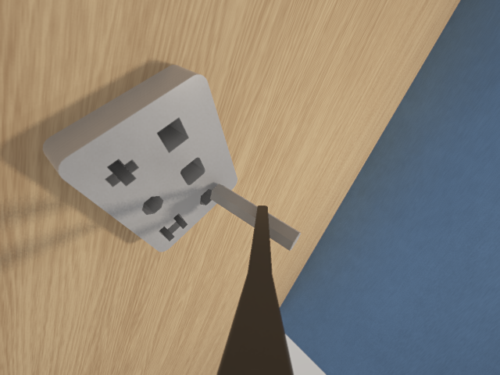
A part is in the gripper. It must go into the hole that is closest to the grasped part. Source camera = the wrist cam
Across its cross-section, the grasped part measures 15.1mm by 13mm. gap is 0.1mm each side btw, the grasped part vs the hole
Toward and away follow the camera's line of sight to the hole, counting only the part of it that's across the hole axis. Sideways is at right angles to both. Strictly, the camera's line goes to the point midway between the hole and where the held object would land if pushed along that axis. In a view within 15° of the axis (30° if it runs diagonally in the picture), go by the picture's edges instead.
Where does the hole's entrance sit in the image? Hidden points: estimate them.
(207, 197)
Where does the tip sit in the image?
(216, 191)
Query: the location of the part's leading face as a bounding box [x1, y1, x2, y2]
[209, 183, 222, 199]
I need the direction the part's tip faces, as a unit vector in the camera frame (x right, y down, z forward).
[-0.81, -0.47, 0.36]
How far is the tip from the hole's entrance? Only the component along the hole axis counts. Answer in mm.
3 mm
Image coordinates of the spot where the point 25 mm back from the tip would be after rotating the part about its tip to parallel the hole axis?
(239, 209)
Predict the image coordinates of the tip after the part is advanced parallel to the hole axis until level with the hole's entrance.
(213, 189)
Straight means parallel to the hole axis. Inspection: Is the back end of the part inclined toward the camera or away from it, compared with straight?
The back end is inclined 7° away from the camera.
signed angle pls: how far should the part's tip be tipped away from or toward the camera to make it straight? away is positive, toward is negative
+7°
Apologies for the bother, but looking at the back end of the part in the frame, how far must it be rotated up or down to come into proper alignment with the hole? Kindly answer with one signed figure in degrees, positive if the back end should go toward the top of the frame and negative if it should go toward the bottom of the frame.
-5°
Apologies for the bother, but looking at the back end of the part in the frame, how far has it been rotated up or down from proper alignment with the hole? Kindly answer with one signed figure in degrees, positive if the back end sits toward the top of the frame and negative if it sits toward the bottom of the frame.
+5°
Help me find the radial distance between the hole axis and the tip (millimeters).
8
